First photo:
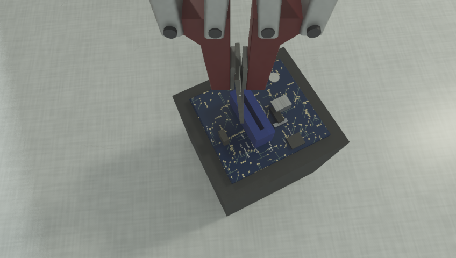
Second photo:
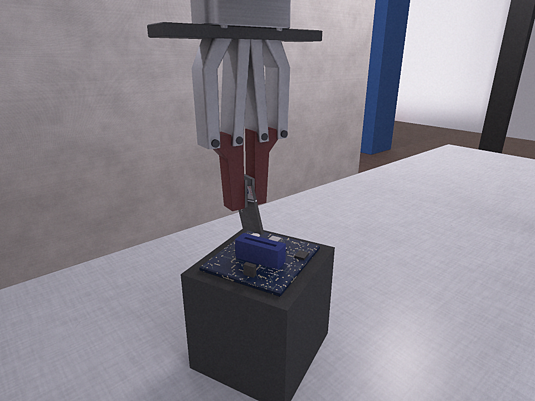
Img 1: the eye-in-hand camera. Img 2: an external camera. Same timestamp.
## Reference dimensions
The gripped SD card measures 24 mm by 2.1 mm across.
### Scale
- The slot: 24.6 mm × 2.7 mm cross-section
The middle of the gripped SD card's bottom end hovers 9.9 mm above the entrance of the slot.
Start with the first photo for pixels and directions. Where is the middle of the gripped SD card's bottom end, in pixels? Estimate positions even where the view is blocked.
(241, 105)
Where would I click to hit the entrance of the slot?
(251, 111)
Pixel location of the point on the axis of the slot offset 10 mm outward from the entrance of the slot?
(253, 103)
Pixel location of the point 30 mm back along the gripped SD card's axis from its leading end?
(237, 63)
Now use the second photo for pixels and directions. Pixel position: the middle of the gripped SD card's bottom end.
(253, 231)
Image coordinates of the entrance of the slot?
(260, 241)
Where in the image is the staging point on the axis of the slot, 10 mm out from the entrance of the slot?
(260, 228)
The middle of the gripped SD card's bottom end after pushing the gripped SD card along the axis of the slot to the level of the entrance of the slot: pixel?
(253, 244)
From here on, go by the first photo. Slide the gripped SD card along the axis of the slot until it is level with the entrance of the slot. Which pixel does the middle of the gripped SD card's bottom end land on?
(241, 112)
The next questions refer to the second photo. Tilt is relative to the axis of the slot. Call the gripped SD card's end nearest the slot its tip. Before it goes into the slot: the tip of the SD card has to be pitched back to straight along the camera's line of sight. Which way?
Away from the lens
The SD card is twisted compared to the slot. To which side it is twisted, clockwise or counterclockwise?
Clockwise
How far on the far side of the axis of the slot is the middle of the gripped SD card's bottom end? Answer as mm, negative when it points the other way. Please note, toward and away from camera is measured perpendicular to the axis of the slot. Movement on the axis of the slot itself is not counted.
-4.1
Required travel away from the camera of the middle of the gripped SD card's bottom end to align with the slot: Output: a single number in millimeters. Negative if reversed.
+4.1
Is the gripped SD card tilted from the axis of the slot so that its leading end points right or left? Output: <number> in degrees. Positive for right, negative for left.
+12
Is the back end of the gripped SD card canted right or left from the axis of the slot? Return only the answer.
Left
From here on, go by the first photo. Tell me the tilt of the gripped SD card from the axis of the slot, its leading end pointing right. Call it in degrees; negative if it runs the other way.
+7
